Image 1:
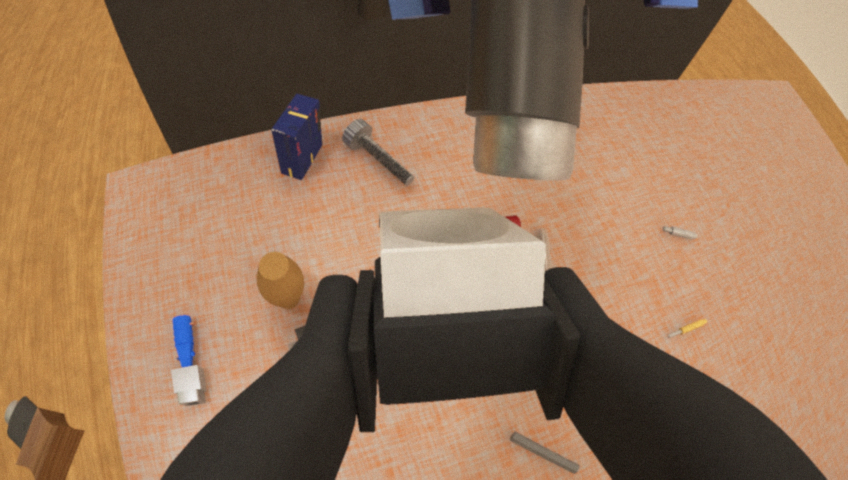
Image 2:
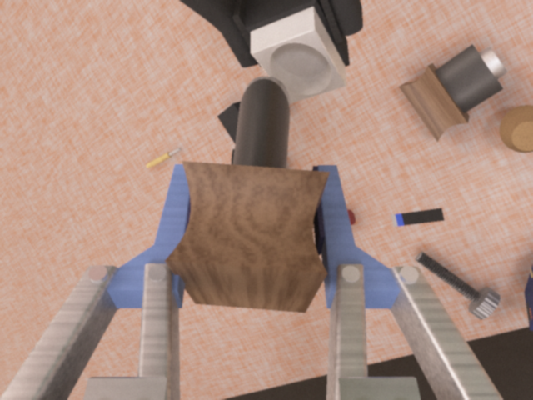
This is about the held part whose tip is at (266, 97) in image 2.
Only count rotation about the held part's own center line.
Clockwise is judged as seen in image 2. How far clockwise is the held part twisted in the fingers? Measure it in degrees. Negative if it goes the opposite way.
-0.1
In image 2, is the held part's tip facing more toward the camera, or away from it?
away
